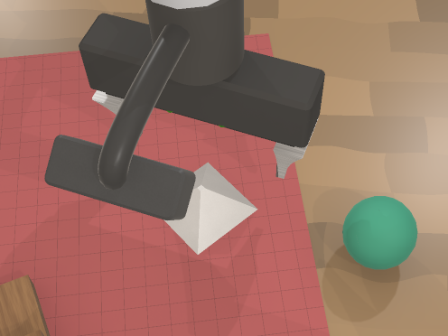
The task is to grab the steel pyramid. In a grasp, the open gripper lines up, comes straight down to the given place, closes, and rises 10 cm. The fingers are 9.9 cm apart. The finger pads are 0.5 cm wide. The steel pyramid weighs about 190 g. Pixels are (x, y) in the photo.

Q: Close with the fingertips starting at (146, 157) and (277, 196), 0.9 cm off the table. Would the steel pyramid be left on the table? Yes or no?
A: Yes
